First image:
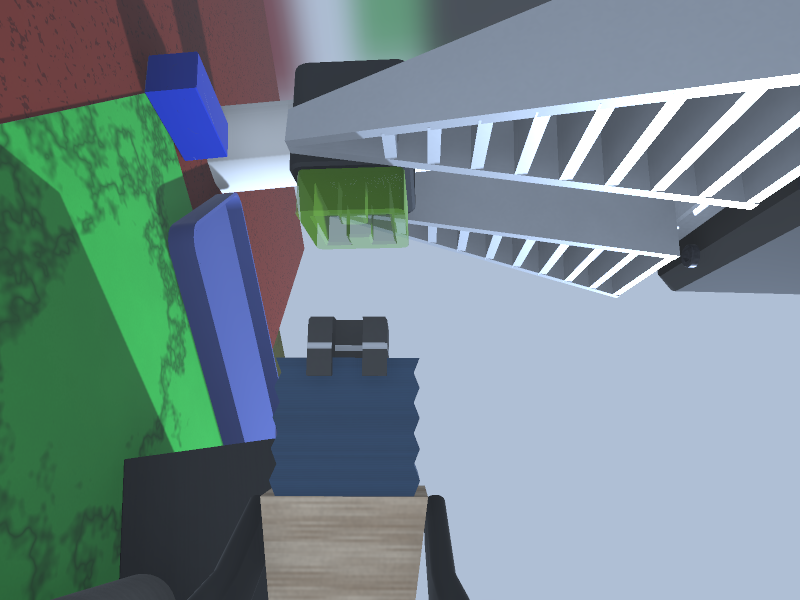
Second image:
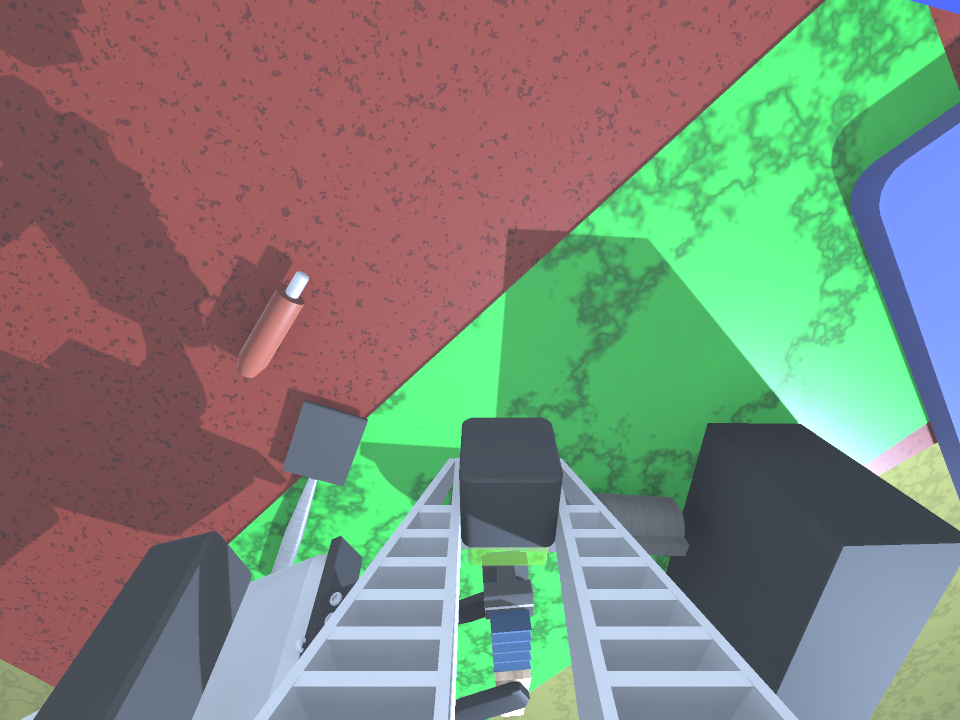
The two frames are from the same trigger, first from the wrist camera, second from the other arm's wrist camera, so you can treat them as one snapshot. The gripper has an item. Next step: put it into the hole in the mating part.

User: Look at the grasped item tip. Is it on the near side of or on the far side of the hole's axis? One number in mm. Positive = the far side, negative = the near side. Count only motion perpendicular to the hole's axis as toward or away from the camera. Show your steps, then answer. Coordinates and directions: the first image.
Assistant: The first image: tip at (351, 322), hole at (356, 231)
The second image: tip at (506, 573), hole at (505, 532)
Let g be the gap along the axis, d the offset away from the first image's camera, and s the offset to the right in the first image
s ≈ -0.5 mm
In the first image it looks 16.3 mm out along the axis: 0.92 g + 0.38 d = 16.3
In the second image it looks 0.7 mm across the axis (right is positive): 0.97 d + 0.23 s = 0.7
Solving: g = 17.4 mm, d = 0.8 mm
Answer: +0.8
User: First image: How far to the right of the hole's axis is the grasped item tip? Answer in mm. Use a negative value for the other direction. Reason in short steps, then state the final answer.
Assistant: Tip at (351, 322), hole at (356, 231)
Gap along the axis ≈ 17.3 mm
Pushed straight in, it lands at (353, 232)
Its miss has a component of 2.7 px left
Scale that way ≈ 5.34 px/mm
Offset = 2.7 / 5.34 = 0.5 mm
Answer: -0.5
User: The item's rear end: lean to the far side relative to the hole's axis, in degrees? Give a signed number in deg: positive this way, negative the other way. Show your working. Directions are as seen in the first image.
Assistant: Tip at (351, 322)
30 mm back along its center line: (347, 499)
If it were straight, that would be at (347, 501)
The difference has a component of 1.3 px to the far side
At about 0.95 px/mm, that's 1.3 / 0.95 = 1.4 mm
Its rear end leans asin(1.4 / 30) = 3° that way, so its tip points to the near side
Answer: +3
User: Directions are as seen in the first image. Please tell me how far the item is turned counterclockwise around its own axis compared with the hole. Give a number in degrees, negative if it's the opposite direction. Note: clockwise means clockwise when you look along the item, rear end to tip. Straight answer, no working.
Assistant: -3
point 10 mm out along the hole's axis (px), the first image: (355, 282)
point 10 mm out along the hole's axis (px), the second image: (504, 558)
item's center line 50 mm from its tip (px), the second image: (509, 667)
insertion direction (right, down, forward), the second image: [0.00, -0.87, -0.49]
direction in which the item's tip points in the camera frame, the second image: [-0.05, -0.87, -0.50]
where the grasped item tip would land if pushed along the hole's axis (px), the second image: (508, 530)
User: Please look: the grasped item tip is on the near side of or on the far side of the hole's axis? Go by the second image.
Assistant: far side
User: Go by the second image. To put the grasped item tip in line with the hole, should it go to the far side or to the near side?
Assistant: near side
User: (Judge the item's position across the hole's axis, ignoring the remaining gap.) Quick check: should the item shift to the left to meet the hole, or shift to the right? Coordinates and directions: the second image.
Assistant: It should shift to the left.
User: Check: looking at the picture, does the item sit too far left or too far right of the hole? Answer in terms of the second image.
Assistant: Too far right
